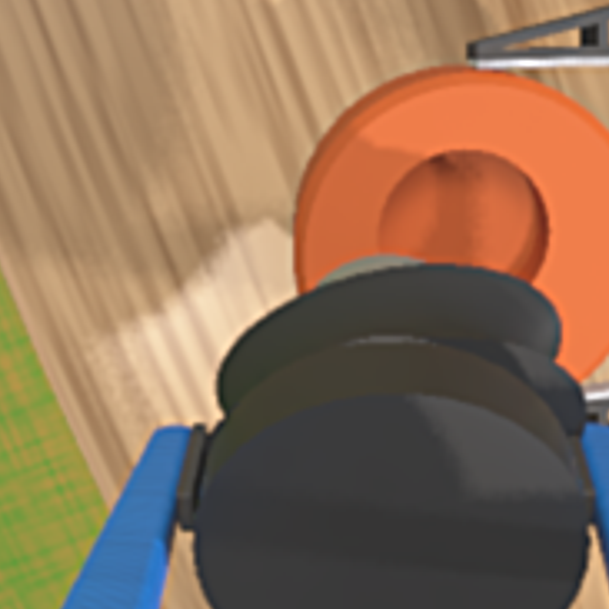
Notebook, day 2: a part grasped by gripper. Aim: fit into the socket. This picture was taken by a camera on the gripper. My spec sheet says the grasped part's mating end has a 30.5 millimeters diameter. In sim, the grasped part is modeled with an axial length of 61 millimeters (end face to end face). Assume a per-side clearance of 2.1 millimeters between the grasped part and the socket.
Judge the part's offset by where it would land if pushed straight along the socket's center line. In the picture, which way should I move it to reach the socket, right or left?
right
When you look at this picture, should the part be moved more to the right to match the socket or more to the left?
right
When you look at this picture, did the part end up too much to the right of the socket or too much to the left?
left
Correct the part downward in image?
No
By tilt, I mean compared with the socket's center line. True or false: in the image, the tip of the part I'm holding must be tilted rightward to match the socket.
False
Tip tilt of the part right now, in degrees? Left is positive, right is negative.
-4°
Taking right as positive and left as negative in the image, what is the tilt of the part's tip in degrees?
4°
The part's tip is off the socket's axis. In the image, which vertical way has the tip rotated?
Up
